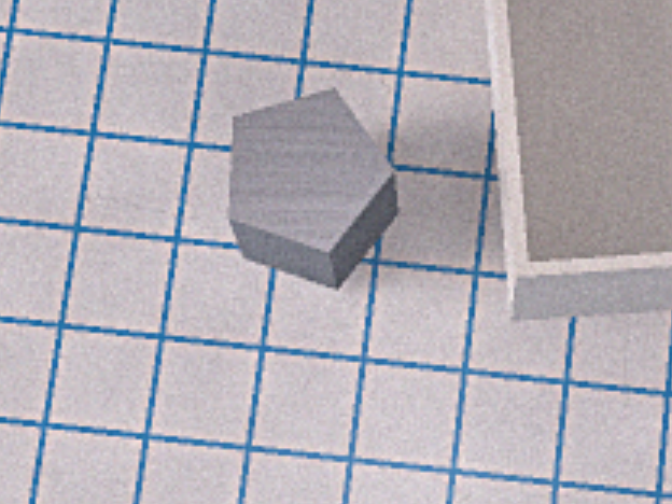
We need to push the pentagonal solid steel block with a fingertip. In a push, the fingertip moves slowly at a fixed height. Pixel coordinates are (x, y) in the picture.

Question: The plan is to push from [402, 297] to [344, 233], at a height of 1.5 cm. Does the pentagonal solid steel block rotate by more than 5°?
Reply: No.
